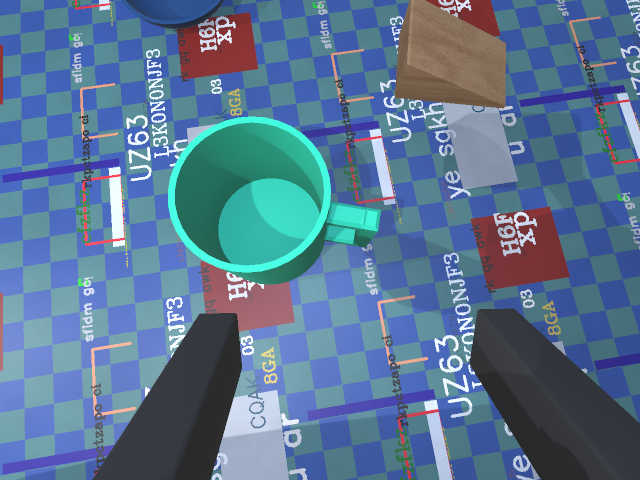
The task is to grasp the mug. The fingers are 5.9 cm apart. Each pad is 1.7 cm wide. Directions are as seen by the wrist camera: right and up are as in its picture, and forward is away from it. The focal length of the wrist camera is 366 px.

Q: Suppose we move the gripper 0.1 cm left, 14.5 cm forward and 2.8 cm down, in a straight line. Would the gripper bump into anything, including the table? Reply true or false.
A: false

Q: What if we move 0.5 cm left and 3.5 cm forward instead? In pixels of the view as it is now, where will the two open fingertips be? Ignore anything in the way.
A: (247, 314) and (417, 311)

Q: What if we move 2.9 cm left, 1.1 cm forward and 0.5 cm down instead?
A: (145, 348) and (355, 345)

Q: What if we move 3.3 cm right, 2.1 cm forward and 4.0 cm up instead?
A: (362, 192) and (552, 189)

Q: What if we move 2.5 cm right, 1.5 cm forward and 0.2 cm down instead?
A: (334, 334) and (534, 331)
